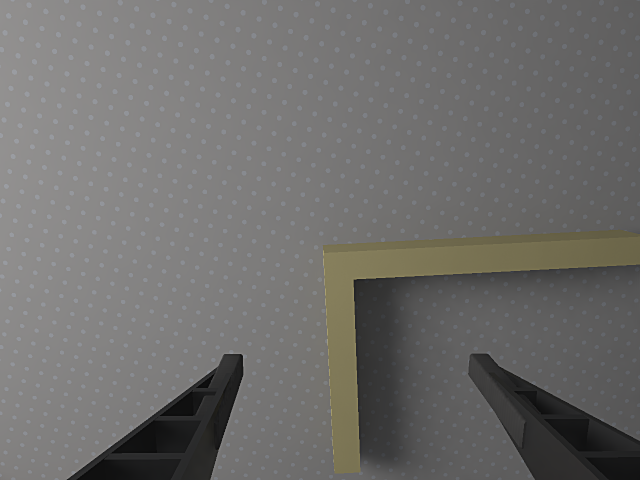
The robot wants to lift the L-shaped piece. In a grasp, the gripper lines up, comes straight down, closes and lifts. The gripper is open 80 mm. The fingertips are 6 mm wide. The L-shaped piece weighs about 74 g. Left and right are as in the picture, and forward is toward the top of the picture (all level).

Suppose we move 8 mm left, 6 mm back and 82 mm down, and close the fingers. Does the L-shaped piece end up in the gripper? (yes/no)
yes

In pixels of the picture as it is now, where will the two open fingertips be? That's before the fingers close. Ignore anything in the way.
(253, 301) and (399, 301)

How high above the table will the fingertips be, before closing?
8 mm
